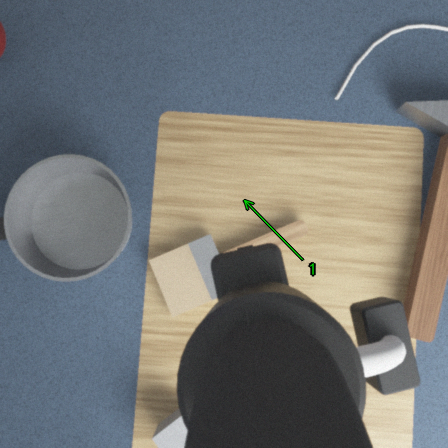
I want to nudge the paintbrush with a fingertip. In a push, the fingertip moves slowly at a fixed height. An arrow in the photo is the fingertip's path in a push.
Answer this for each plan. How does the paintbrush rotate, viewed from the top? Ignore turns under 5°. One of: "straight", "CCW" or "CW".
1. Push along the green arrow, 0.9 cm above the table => CCW
